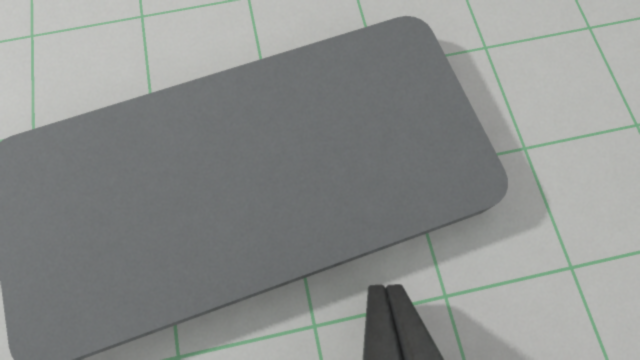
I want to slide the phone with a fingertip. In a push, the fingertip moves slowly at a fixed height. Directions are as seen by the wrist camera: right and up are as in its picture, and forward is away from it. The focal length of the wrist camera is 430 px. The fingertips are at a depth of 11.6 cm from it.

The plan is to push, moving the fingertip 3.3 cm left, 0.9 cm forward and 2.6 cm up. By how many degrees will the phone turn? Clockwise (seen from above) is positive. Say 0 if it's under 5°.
0
